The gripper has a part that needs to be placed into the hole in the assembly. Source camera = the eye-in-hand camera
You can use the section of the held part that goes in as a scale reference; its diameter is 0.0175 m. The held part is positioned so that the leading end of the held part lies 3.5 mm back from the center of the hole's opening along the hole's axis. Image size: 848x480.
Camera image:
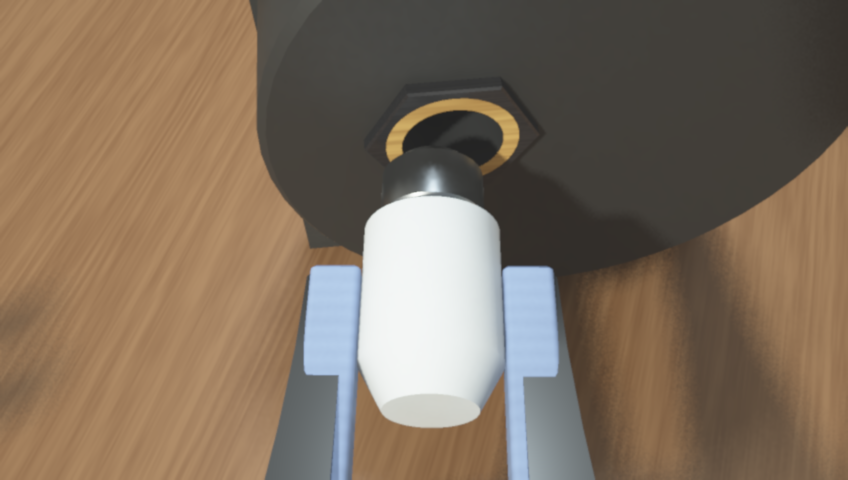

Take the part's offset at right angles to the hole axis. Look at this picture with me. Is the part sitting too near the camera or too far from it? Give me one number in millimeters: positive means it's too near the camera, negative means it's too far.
-1.3 mm
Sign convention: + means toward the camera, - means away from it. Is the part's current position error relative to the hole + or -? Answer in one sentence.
The error is -.
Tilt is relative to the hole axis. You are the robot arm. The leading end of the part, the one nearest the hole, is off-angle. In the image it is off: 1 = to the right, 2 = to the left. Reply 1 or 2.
1
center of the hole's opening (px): x=452, y=143
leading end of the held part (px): x=432, y=167
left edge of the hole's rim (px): x=402, y=151
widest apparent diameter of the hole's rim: 103 px
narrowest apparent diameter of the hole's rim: 63 px
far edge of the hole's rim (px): x=456, y=173
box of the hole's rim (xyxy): [402, 109, 503, 174]
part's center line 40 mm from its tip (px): x=430, y=381
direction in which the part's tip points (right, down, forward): [0.01, -0.85, 0.52]
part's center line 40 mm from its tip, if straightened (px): x=461, y=380
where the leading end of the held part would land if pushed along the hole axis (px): x=430, y=151
